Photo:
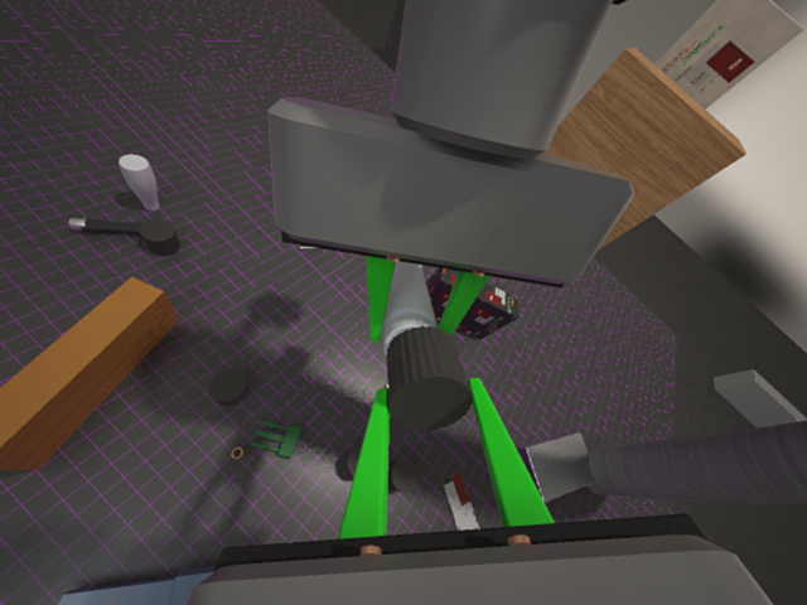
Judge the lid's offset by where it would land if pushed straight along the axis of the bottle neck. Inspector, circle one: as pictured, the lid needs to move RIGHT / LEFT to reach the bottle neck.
Left
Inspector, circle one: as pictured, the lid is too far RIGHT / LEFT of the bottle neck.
Right
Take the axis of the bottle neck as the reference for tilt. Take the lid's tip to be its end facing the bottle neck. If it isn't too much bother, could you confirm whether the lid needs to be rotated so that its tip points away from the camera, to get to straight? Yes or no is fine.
Yes
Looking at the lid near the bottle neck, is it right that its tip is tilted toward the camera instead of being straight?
Yes
